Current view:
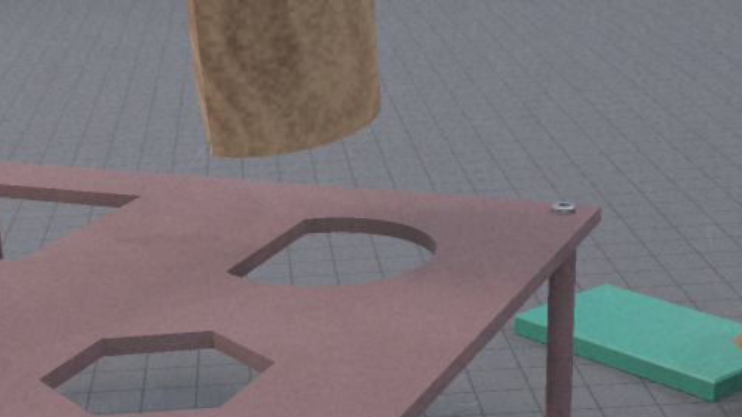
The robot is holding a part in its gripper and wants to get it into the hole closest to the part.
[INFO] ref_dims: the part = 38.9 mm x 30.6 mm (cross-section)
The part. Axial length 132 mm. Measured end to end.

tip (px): [268, 114]
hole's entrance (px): [324, 249]
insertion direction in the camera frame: [0.06, 0.92, 0.39]
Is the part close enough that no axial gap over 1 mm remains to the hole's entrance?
no
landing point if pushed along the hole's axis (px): [274, 245]
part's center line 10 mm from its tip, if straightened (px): [265, 56]
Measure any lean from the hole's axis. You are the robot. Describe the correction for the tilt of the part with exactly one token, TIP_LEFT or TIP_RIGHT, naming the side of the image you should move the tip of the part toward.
TIP_LEFT
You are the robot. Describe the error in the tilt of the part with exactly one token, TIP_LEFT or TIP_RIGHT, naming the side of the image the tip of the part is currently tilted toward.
TIP_RIGHT
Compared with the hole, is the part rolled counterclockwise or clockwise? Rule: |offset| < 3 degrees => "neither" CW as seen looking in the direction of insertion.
counterclockwise
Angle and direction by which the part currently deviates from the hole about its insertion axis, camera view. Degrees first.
32° counterclockwise
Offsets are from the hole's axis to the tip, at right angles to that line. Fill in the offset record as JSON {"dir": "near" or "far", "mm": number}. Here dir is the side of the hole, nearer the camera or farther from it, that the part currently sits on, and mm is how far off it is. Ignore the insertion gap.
{"dir": "far", "mm": 3.7}
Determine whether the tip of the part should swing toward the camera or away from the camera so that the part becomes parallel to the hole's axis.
toward
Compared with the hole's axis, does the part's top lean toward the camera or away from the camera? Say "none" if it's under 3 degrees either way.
toward
